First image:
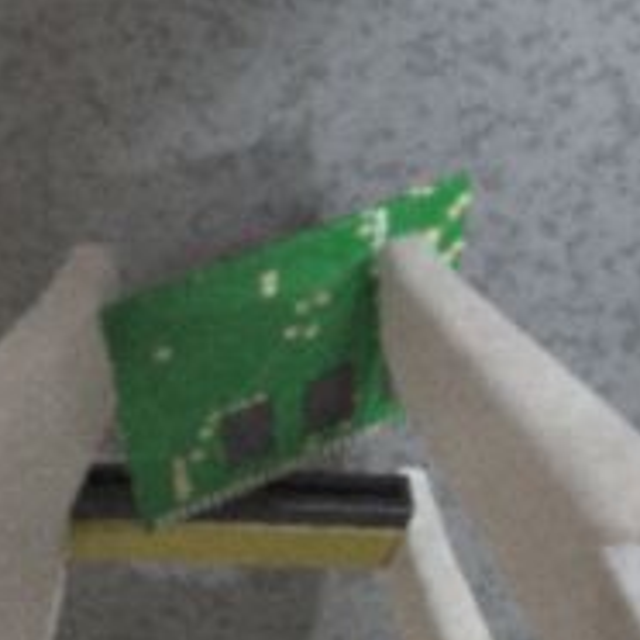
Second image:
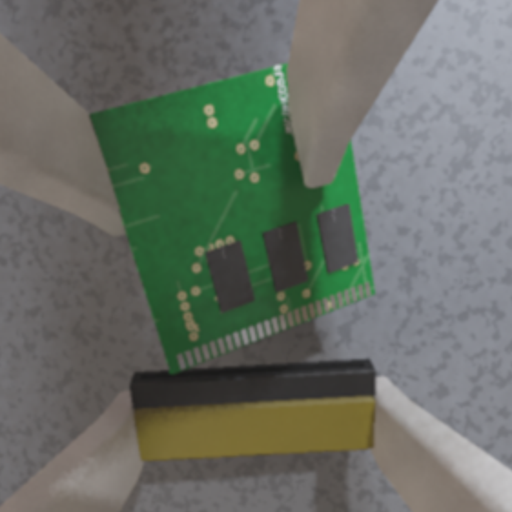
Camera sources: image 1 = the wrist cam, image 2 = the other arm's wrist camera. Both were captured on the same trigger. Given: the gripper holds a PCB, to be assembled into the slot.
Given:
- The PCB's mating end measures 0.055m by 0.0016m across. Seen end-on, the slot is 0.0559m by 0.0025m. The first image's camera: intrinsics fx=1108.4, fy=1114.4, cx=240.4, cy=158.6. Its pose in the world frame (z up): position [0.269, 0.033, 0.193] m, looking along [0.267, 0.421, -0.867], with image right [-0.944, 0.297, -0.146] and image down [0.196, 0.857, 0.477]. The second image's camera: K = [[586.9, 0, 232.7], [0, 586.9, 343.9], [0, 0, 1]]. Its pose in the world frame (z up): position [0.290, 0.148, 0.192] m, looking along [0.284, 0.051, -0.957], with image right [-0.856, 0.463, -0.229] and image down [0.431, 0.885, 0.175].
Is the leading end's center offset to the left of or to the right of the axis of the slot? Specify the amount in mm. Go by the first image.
7 mm right

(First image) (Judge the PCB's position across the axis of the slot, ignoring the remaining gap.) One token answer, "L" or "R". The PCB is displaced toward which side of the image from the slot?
R

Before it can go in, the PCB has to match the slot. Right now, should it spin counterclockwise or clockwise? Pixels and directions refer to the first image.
clockwise

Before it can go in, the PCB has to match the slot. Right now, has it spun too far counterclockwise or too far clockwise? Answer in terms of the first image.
counterclockwise

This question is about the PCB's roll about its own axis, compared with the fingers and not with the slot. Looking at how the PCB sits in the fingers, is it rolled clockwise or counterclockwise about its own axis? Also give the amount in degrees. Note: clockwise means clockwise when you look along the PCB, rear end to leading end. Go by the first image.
23° counterclockwise

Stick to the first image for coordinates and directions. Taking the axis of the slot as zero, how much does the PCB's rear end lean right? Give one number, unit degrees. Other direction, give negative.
-10

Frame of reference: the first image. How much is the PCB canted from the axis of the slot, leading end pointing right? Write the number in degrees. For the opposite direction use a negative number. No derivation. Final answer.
+10
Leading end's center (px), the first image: [295, 465]
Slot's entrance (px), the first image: [245, 485]
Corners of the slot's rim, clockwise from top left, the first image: [86, 471], [399, 485], [401, 498], [85, 485]
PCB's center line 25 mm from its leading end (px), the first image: [294, 378]
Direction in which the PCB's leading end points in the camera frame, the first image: [0.04, 0.72, 0.69]
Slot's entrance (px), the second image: [251, 370]
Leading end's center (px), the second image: [277, 331]
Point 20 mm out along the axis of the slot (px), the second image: [247, 294]
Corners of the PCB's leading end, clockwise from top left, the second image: [173, 371], [369, 294], [373, 295], [175, 373]
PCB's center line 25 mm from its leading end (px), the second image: [254, 230]
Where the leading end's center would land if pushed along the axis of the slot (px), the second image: [279, 373]
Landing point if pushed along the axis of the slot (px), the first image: [284, 499]

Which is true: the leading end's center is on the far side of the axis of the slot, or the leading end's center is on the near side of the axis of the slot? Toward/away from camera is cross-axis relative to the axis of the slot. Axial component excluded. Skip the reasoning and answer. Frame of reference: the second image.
Near side

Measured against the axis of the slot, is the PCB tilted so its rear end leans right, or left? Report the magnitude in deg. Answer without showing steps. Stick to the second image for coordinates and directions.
10° left

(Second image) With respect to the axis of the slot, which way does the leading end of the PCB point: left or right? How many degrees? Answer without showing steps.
10° right
